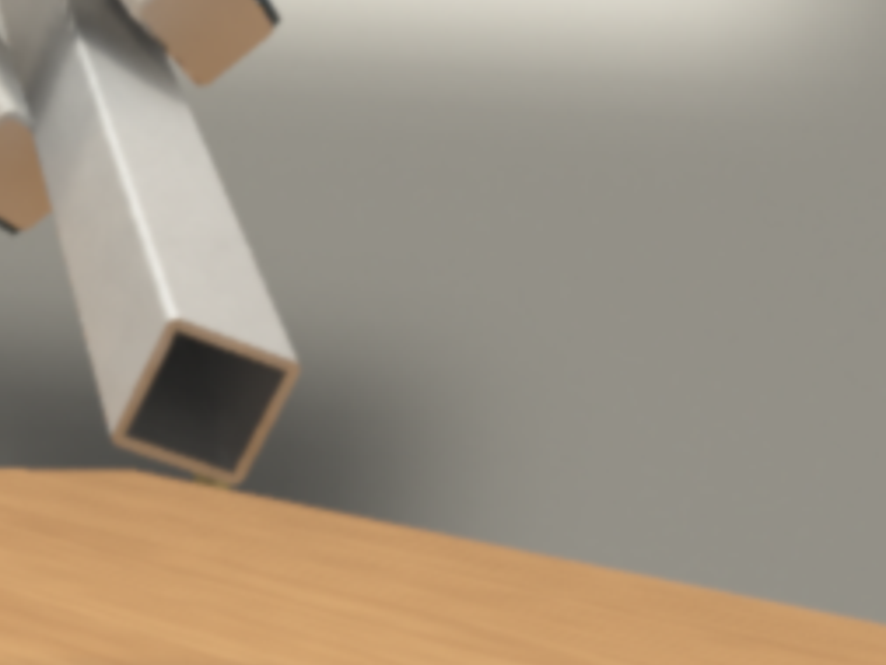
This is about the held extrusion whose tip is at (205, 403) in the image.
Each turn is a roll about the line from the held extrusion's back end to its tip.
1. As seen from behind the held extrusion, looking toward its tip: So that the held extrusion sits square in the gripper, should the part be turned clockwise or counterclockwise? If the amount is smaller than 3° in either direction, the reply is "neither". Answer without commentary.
counterclockwise
